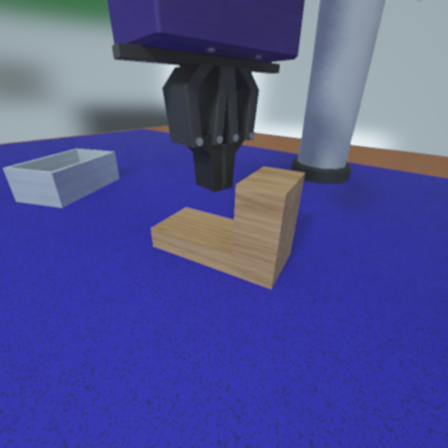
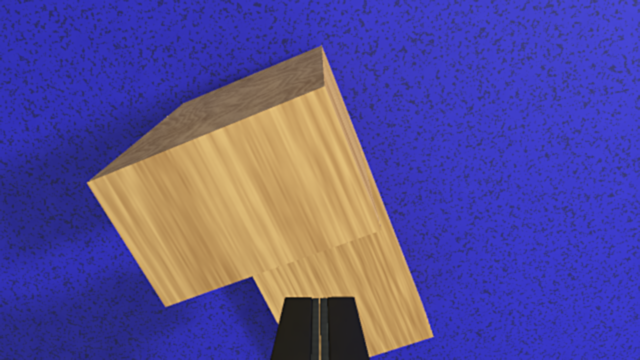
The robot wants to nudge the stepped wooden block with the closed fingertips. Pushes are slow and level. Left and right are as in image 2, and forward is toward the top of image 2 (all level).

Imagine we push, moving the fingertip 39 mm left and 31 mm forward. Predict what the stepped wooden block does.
It slides, and turns clockwise by about 25° (seen from above).

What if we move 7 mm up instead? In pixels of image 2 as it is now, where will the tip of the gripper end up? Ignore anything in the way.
(319, 353)

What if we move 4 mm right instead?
(334, 334)

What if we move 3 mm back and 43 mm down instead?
(319, 254)

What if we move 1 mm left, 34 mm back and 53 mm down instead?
(317, 311)

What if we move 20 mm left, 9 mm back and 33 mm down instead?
(255, 288)

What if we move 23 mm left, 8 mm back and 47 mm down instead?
(253, 263)

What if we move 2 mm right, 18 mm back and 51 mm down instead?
(324, 281)
